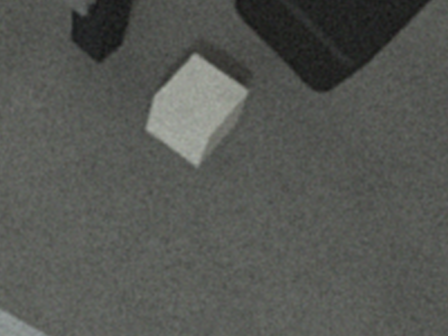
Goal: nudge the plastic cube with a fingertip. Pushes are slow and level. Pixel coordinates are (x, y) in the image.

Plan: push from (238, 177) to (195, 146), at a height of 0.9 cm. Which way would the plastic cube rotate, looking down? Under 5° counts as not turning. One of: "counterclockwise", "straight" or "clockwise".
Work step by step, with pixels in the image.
In the image, it goes mostly left.
The center of mass is at (196, 110). Projected to the push's height, it's at (194, 116).
The push's line passes below the center of mass.
Pushing left, below the center of mass, turns it clockwise.
Answer: clockwise
